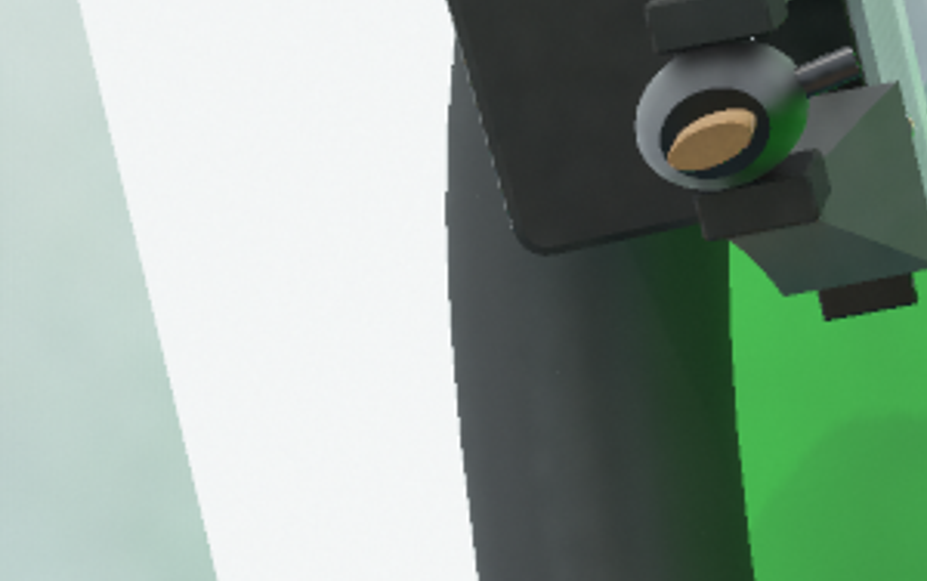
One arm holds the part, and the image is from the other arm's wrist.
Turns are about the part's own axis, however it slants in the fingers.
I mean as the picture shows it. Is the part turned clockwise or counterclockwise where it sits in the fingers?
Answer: counterclockwise

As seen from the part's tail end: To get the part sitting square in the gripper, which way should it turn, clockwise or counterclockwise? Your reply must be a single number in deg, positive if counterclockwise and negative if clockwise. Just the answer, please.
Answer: 11

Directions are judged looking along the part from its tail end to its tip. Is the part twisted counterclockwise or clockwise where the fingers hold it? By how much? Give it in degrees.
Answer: 11 degrees clockwise

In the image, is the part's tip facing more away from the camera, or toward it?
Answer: toward

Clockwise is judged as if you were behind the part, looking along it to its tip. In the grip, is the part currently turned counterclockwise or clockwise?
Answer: clockwise
